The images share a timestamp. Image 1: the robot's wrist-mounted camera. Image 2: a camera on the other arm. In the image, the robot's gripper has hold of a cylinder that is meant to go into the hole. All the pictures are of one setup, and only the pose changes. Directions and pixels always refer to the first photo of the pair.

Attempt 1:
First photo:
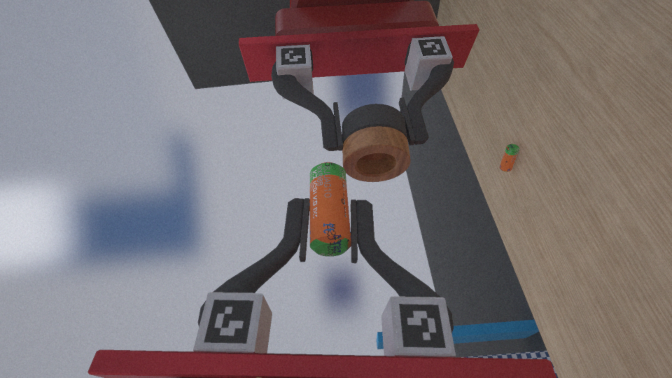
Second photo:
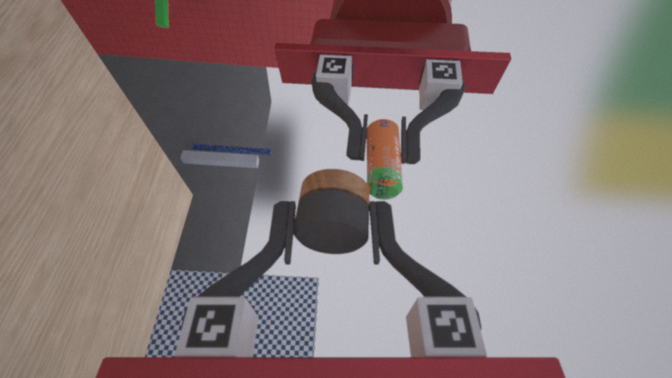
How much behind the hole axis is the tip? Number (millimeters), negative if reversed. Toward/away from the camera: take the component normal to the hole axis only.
0

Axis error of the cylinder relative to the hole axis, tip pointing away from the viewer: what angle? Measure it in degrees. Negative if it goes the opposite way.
+6
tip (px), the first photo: (327, 170)
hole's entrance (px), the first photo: (376, 165)
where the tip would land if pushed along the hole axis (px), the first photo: (327, 168)
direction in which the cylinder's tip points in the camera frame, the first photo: [-0.05, -0.82, 0.57]

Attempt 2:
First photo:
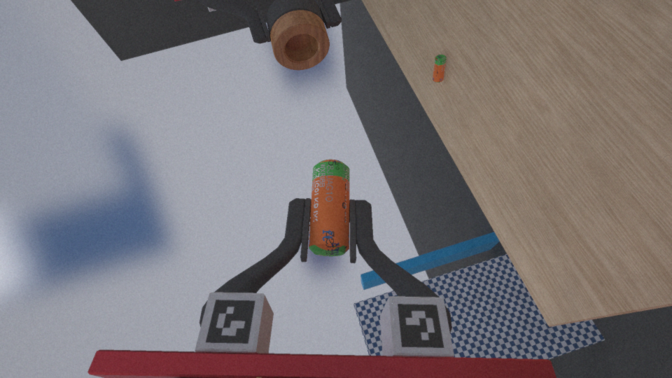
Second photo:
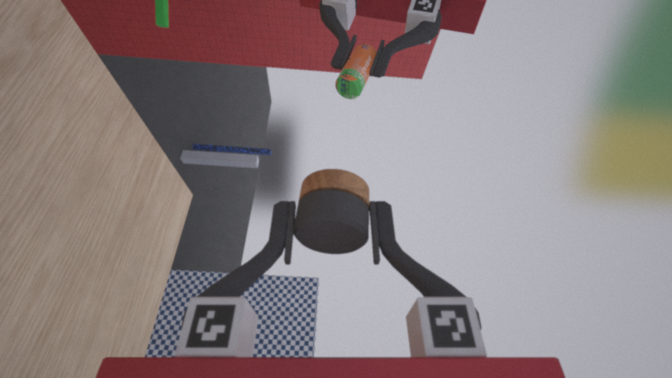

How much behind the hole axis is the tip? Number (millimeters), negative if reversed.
-2

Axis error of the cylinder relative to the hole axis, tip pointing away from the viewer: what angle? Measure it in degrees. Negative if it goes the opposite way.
+2
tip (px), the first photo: (331, 165)
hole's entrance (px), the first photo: (302, 49)
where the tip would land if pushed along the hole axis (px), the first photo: (299, 46)
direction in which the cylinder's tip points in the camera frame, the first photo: [0.02, -0.93, 0.38]

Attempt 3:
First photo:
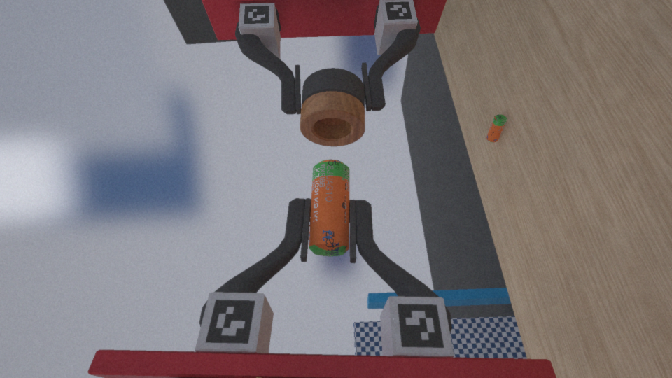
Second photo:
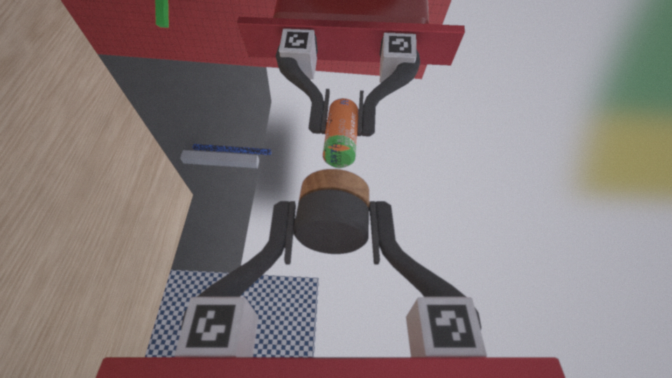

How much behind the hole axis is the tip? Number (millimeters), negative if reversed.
0

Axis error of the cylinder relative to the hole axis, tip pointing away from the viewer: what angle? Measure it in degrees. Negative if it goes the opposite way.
0
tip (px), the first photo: (331, 165)
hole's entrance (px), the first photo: (332, 130)
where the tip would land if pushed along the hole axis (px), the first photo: (332, 130)
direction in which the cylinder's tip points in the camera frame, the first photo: [0.02, -0.93, 0.38]

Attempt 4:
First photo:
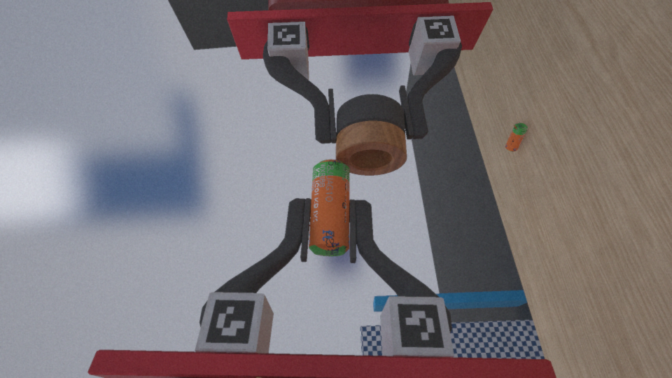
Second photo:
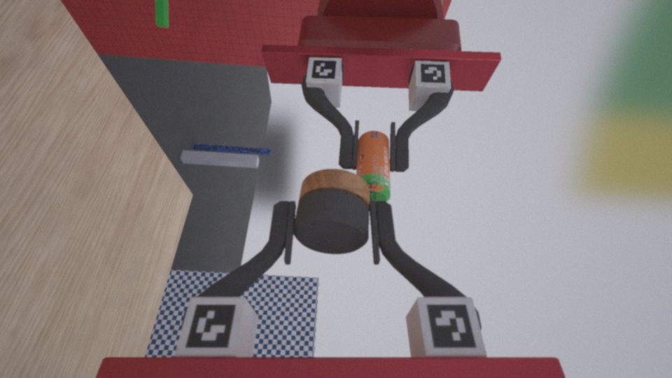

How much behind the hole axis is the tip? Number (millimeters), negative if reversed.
+4

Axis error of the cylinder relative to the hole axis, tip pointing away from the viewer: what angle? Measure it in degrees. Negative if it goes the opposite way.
0
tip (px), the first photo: (331, 165)
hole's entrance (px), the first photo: (370, 161)
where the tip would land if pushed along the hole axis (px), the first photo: (331, 165)
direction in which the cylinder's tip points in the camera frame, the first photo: [0.02, -0.93, 0.38]
